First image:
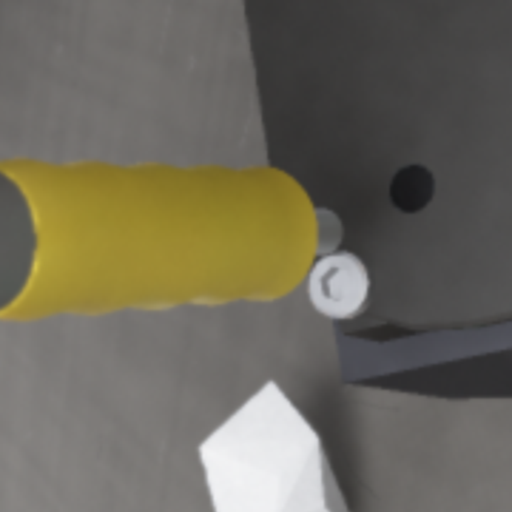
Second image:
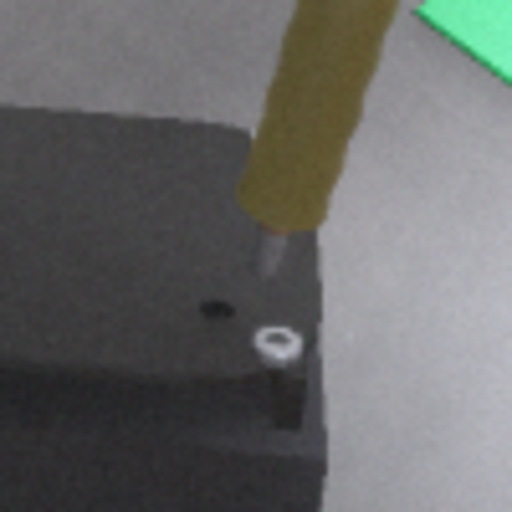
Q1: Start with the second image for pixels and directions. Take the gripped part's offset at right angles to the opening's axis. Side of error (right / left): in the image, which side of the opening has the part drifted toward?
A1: Right
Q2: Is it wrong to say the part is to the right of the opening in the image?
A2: No
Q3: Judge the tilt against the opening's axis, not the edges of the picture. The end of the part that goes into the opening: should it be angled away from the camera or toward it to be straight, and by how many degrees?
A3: Toward the camera, 4°
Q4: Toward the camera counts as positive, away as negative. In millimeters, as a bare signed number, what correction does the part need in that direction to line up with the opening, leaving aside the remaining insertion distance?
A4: -3.6
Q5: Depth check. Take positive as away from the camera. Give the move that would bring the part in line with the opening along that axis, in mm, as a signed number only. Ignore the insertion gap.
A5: +3.6
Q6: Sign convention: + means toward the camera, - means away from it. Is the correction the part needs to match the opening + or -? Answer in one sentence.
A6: The correction is -.
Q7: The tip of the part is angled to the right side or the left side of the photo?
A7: It is angled to the left side.
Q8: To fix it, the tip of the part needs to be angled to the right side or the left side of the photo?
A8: It needs to be angled to the right side.
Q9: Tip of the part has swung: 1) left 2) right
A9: 1
